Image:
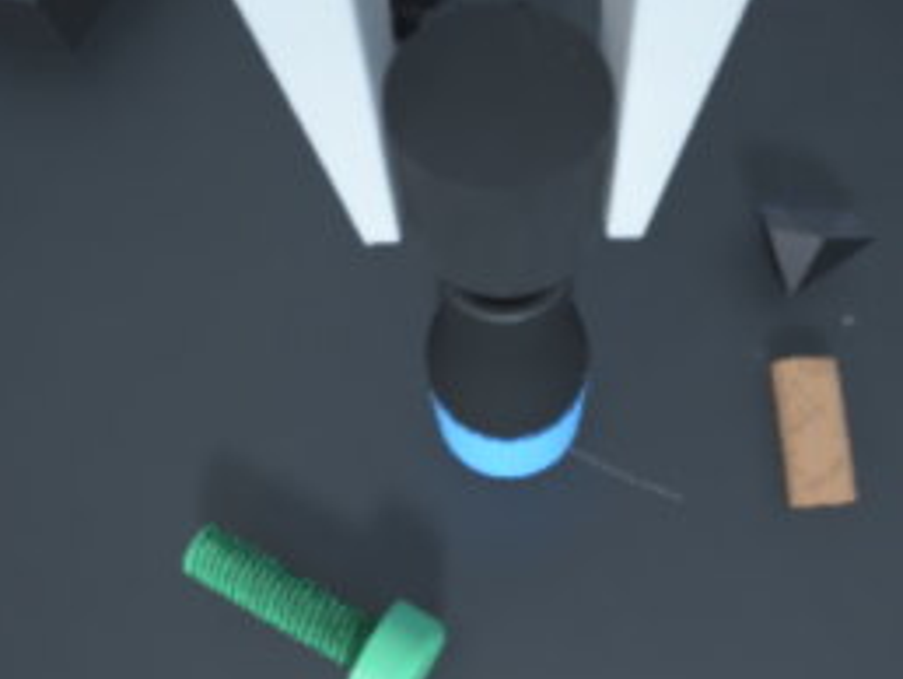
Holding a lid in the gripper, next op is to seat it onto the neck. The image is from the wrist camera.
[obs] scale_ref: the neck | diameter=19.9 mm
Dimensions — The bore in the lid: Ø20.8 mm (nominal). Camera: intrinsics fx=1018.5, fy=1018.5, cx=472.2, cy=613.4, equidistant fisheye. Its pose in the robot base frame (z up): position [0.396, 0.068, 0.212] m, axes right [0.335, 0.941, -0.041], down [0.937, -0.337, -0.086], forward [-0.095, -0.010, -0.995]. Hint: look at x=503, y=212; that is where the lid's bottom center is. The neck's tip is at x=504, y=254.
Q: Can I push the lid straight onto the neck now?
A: Yes. It's lined up and straight, so slide it straight on.
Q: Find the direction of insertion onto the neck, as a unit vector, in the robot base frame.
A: [0.00, 0.00, -1.00]
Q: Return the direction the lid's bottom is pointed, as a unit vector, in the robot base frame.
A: [0.01, 0.00, -1.00]
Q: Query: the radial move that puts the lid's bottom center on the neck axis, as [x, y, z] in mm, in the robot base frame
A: [0.4, -0.1, 0.0]
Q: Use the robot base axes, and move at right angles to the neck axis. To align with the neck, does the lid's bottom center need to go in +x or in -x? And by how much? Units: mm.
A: 0 mm
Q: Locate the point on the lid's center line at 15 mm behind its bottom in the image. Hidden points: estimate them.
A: x=500, y=153
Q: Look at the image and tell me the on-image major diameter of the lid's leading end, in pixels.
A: 189
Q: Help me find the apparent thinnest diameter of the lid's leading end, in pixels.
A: 162
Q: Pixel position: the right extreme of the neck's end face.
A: x=575, y=253
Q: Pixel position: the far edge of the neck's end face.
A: x=502, y=192
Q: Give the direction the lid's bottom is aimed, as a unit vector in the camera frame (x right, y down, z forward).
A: [0.05, 0.09, 0.99]
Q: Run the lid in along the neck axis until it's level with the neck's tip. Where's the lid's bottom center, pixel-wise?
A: x=504, y=251
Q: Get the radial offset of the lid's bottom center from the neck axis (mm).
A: 0
